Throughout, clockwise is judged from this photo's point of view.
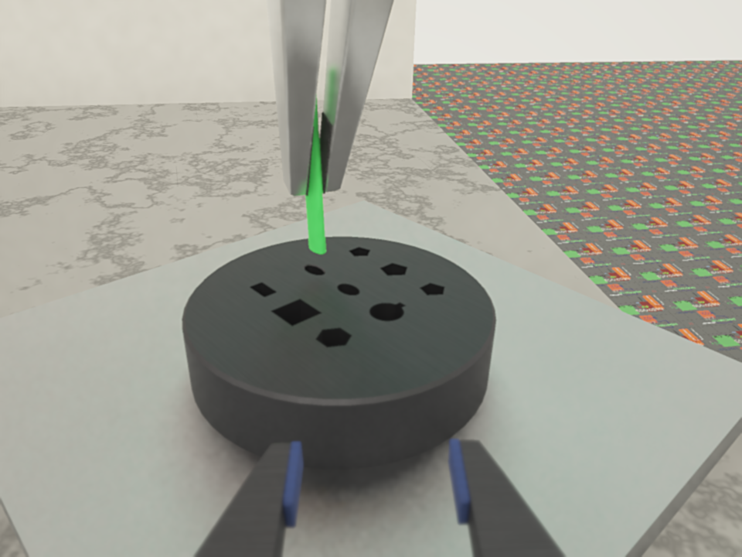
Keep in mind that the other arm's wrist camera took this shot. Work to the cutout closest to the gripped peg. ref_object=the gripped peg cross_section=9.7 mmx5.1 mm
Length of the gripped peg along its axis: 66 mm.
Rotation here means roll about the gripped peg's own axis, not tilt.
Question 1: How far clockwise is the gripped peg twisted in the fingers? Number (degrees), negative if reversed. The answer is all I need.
-10.3
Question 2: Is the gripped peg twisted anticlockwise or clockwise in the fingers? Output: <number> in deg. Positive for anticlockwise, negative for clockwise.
10.3
